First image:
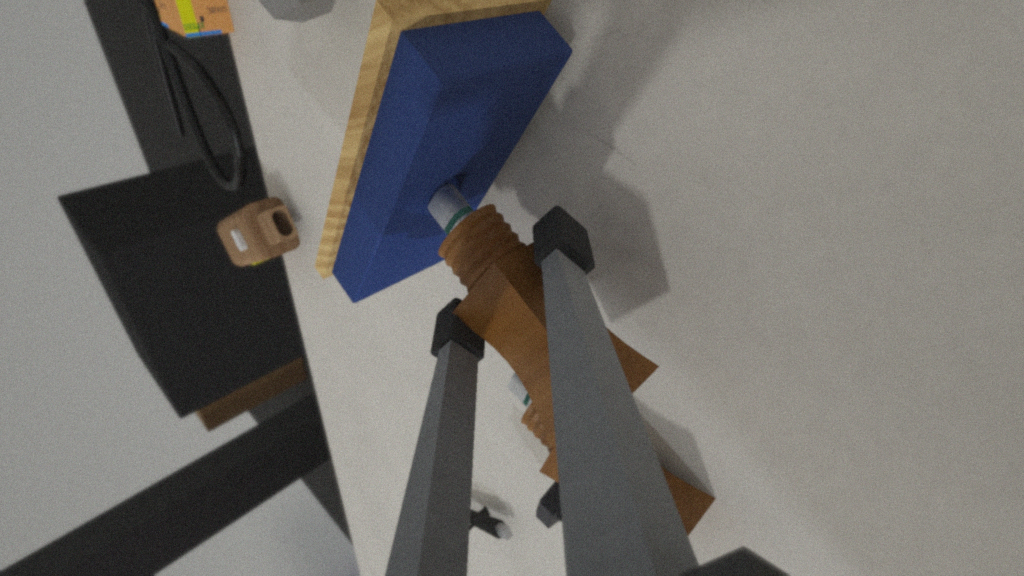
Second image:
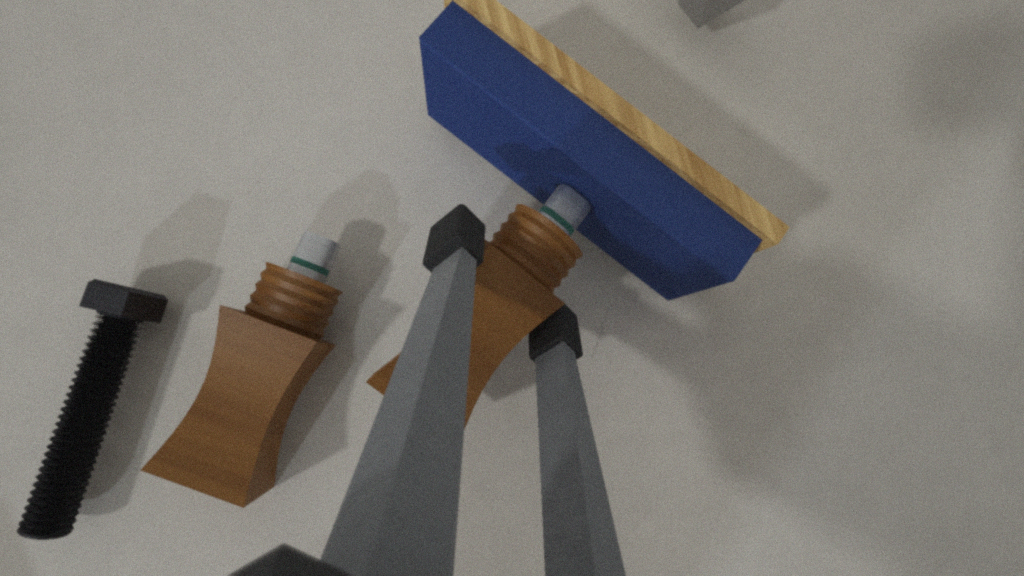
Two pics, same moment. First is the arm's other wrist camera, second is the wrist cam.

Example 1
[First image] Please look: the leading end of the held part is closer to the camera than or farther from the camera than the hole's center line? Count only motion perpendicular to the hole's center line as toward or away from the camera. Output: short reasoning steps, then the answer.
The first image: tip at [440, 196], hole at [452, 188]
The second image: tip at [575, 196], hole at [573, 199]
Let g be the gap along the axis, d the offset away from the first image's camera, and s the offset to the right in the first image
s ≈ -4.3 mm
In the first image it looks -0.2 mm out along the axis: 0.93 g + 0.36 d + 0.01 s = -0.2
In the second image it looks -0.1 mm across the axis (right is positive): -0.78 d + 0.62 s = -0.1
Solving: g = 1.1 mm, d = -3.3 mm
So: Closer
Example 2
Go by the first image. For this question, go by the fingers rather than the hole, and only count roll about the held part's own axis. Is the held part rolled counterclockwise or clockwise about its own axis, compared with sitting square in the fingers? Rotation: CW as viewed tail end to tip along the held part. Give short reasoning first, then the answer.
Across its tip, its midline runs from [431, 199] to [448, 193]
Square in the fingers, that would run from [433, 196] to [446, 196]
So it's rolled about 22° counterclockwise
So: Counterclockwise
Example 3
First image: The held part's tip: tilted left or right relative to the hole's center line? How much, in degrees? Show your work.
Tip at [440, 196]
30 mm back along its center line: [505, 280]
If it were straight, that would be at [503, 281]
The difference has a component of 1.8 px right
At about 3.71 px/mm, that's 1.8 / 3.71 = 0.5 mm
Its tail end leans asin(0.5 / 30) = 1° that way, so its tip points left
So: 1° left
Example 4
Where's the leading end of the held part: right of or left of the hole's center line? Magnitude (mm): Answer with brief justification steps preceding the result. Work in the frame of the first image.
Tip at [440, 196], hole at [452, 188]
Gap along the axis ≈ 1.0 mm
Pushed straight in, it lands at [438, 193]
Its miss has a component of 15.2 px left
Scale that way ≈ 3.55 px/mm
Offset = 15.2 / 3.55 = 4.3 mm
So: 4.3 mm left
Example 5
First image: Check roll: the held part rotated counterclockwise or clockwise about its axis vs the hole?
Clockwise
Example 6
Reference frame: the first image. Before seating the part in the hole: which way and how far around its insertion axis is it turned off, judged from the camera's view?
clockwise 6°
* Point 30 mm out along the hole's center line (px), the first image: [515, 270]
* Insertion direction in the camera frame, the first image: [-0.59, -0.79, 0.16]
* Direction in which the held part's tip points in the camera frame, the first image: [-0.61, -0.78, 0.15]
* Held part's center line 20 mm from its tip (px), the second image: [532, 252]
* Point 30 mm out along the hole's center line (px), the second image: [510, 280]
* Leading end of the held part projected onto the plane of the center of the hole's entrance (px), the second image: [577, 194]
